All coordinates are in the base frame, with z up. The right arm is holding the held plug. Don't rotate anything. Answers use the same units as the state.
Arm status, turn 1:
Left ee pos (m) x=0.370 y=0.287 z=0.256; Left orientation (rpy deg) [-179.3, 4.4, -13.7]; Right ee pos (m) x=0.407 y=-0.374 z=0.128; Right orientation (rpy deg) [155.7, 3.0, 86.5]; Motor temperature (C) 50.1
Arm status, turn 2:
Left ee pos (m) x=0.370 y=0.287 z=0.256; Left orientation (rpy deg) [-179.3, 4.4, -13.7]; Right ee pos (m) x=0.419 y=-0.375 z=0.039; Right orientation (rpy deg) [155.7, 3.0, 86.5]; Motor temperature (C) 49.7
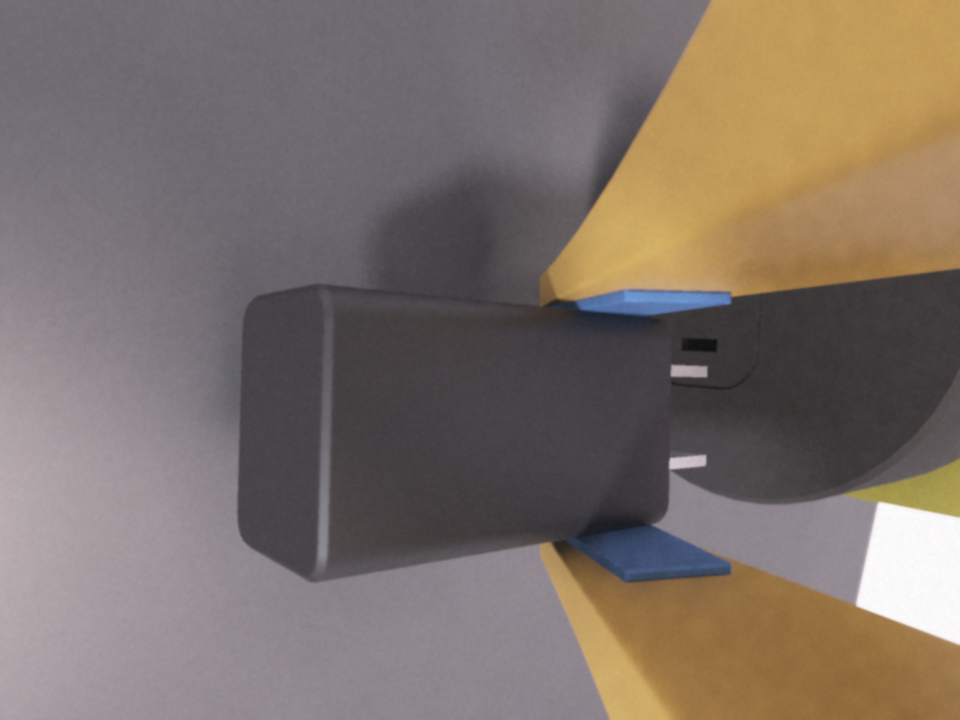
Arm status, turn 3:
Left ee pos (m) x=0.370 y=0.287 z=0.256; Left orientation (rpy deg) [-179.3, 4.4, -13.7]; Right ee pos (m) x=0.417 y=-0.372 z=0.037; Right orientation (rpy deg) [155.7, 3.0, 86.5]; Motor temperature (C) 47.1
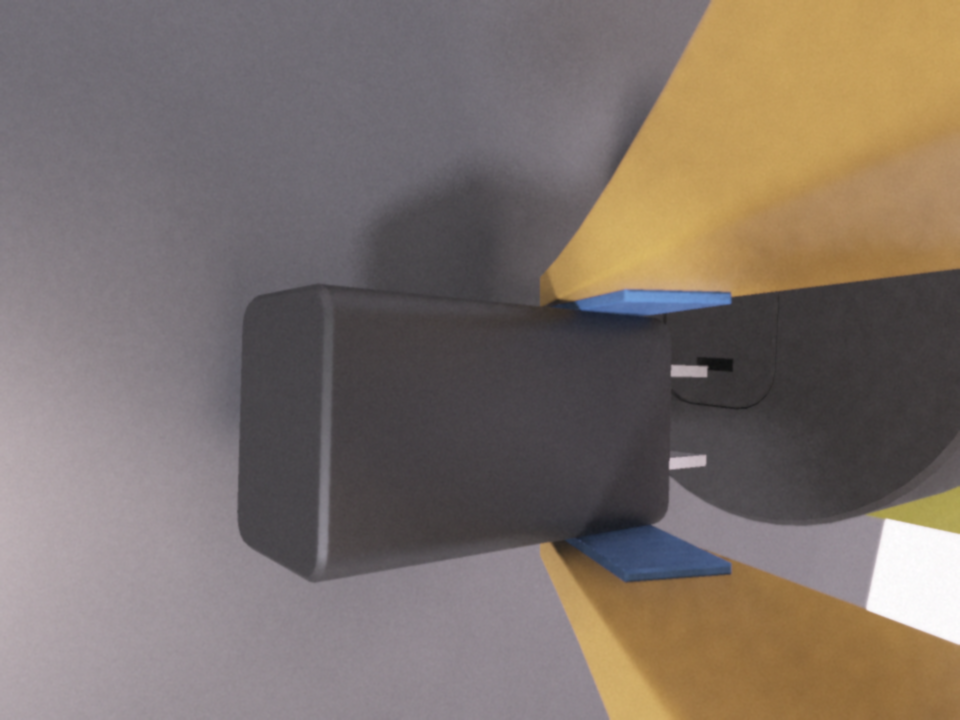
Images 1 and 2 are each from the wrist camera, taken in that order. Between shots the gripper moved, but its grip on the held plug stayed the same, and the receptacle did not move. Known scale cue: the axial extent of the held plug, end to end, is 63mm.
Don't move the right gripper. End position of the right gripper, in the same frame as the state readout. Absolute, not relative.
x=0.417 y=-0.372 z=0.037
